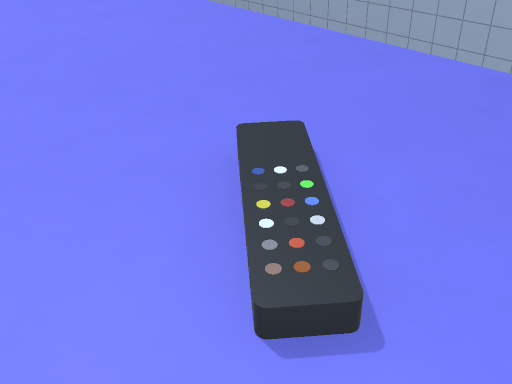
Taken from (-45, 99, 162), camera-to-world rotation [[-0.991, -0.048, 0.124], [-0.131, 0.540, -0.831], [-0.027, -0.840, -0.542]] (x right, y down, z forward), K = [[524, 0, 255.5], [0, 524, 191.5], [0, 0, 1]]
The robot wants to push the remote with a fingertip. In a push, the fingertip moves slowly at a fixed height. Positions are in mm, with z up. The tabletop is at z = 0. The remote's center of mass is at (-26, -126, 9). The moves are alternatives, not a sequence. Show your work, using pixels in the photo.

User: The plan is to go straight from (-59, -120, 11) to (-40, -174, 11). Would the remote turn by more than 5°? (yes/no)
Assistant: Center of mass: (284, 203)
Path: (349, 211) to (315, 157)
Looking along the push, its line passes 29 mm right of the center of mass.
The fingertip meets that side 83° from head-on, so it slides along it, and the force ends up near the center of mass.
Answer: no

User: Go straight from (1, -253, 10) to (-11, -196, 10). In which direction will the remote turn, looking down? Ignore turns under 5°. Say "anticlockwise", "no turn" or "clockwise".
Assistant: Center of mass: (284, 203)
Path: (262, 102) to (270, 139)
The line of the push goes through the center of mass.
That leaves almost no lever to turn it.
Answer: no turn

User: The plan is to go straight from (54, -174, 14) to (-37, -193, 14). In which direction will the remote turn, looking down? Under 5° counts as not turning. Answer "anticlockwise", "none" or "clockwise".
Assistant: Center of mass: (284, 203)
Path: (160, 146) to (311, 137)
Looking along the push, its line passes 63 mm left of the center of mass.
Pushing on the left turns it clockwise.
Answer: clockwise

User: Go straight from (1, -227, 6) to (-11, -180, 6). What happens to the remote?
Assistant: Center of mass: (284, 203)
Path: (257, 122) to (267, 156)
Looking along the push, its line passes 1 mm right of the center of mass.
That leaves almost no lever to turn it.
Answer: It slides along with almost no turn.
